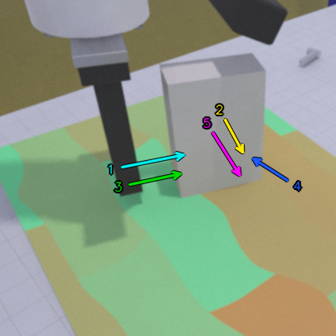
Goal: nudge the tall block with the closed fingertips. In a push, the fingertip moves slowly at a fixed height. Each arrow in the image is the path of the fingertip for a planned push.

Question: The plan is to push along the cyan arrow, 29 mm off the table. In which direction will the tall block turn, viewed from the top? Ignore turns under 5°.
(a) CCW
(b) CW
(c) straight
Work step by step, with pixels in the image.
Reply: The push goes from [122, 167] to [183, 155].
In the image, it goes mostly right.
The center of mass is at [215, 127]. Projected to the push's height, it's at [216, 148].
The push's line passes through the center of mass.
Pushing right, through the center of mass, slides it with almost no turn.
Answer: c
